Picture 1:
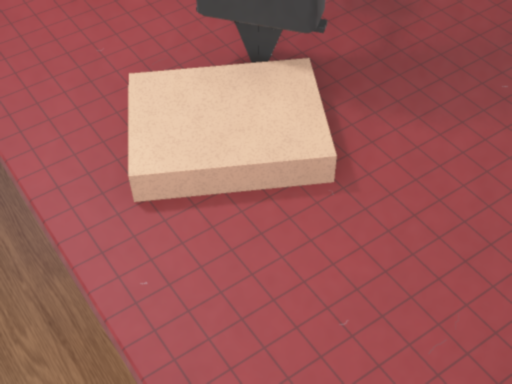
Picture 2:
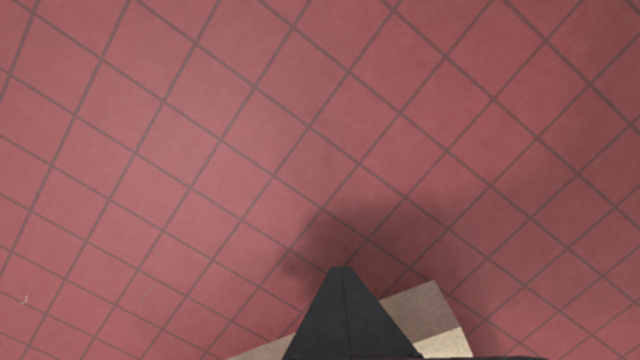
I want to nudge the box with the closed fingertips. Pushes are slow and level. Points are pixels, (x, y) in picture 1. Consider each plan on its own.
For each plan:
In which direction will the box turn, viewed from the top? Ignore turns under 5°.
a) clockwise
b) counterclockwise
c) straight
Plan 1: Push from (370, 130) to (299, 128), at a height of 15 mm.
c
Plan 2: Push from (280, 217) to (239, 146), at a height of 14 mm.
c
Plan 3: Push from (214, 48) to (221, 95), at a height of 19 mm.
c
